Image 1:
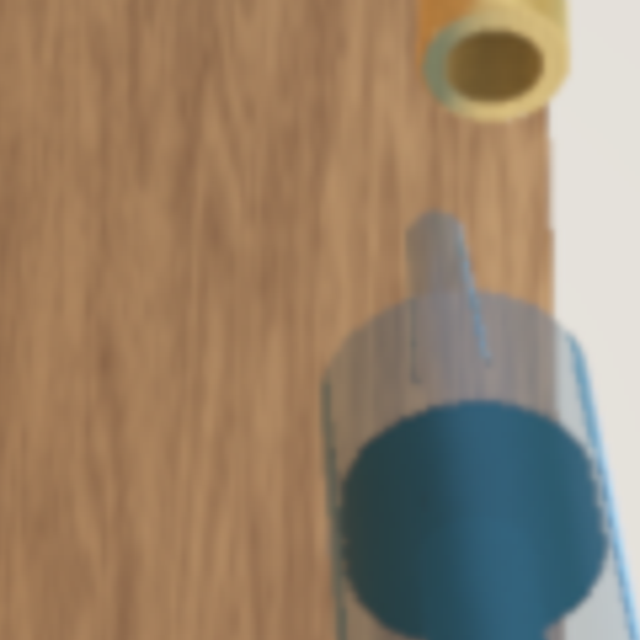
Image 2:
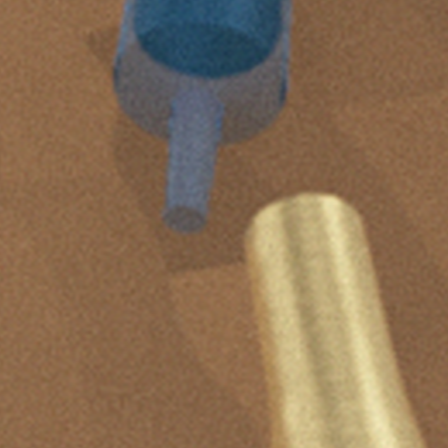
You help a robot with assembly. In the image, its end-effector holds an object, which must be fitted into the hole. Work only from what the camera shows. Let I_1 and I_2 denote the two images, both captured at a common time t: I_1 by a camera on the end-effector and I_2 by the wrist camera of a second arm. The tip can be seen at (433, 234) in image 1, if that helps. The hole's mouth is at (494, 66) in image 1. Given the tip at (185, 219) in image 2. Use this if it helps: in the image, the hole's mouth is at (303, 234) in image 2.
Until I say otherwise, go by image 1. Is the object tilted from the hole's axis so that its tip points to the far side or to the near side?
Far side

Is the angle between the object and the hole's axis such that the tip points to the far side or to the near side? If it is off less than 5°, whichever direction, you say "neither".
Far side

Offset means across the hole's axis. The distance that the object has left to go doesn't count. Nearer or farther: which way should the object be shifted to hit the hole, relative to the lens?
Nearer

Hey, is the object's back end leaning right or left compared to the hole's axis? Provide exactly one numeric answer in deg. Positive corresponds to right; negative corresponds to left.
5

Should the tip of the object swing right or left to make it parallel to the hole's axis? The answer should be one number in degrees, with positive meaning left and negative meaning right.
-5

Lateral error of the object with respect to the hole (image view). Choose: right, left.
Left

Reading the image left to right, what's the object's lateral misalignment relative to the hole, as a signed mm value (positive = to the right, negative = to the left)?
-4.7 mm
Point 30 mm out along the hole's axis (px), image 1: (498, 365)
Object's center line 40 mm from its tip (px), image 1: (481, 597)
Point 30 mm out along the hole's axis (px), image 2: (266, 45)
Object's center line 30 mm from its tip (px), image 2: (206, 26)
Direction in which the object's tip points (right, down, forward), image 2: [-0.10, 0.73, -0.67]
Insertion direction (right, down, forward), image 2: [0.06, 0.68, -0.73]
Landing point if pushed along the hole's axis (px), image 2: (190, 268)
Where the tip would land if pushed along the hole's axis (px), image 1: (433, 171)
